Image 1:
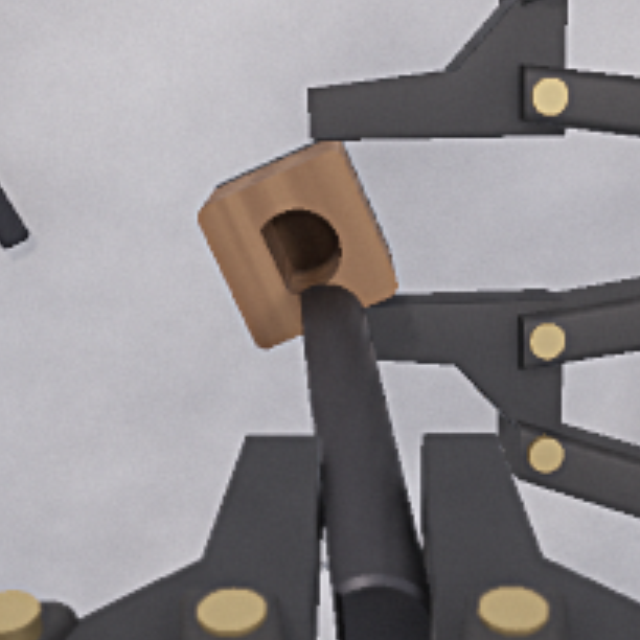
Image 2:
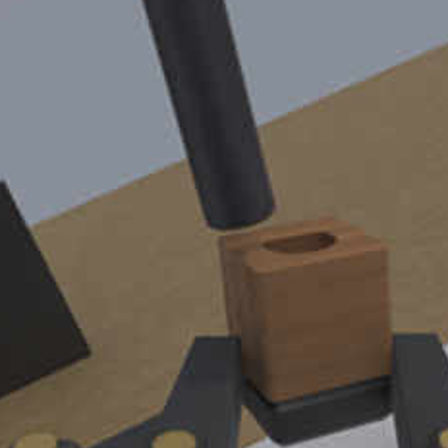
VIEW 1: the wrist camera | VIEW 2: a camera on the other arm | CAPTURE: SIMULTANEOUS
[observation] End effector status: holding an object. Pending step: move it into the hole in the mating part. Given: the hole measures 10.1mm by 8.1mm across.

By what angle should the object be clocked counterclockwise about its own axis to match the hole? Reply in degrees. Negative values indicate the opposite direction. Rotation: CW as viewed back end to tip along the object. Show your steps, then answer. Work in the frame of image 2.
Across its tip, its midline runs from (211, 225) to (272, 211)
Matched to the hole, that would run from (212, 228) to (270, 208)
So it's rolled about 20° clockwise
Answer: +20
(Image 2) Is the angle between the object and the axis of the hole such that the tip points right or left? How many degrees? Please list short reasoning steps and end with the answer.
Tip at (242, 218)
20 mm back along its center line: (201, 66)
If it were straight, that would be at (226, 61)
The difference has a component of 25.1 px left
At about 8.21 px/mm, that's 25.1 / 8.21 = 3.1 mm
Its back end leans asin(3.1 / 20) = 9° that way, so its tip points right
Answer: right, 9 deg
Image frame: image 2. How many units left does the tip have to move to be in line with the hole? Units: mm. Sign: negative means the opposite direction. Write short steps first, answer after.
Tip at (242, 218), hole at (299, 241)
Gap along the axis ≈ 4.6 mm
Pushed straight in, it lands at (245, 252)
Its miss has a component of 55.2 px left
Scale that way ≈ 7.46 px/mm
Offset = 55.2 / 7.46 = 7.4 mm
Answer: -7.4
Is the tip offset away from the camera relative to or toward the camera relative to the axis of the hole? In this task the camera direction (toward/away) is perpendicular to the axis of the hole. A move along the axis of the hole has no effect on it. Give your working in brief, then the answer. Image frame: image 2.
Tip at (242, 218), hole at (299, 241)
Gap along the axis ≈ 4.6 mm
Pushed straight in, it lands at (245, 252)
Its miss has a component of 5.7 px toward the camera
Scale that way ≈ 2.23 px/mm
Offset = 5.7 / 2.23 = 2.6 mm
Answer: toward
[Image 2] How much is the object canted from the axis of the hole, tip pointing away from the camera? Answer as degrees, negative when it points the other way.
+3
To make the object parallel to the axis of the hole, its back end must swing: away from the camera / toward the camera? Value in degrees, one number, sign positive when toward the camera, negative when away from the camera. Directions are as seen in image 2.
-3
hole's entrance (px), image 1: (298, 252)
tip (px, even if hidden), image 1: (325, 320)
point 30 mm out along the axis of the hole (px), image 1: (289, 303)
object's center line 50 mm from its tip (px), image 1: (359, 536)
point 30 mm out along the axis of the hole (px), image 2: (282, 10)
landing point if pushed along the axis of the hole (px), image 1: (325, 312)
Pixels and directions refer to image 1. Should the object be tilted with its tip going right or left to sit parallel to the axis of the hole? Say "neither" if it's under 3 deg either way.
right
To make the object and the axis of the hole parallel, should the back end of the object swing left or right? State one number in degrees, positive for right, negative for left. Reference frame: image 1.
-4
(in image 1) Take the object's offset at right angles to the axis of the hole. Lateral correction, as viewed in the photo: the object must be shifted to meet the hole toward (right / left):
Left
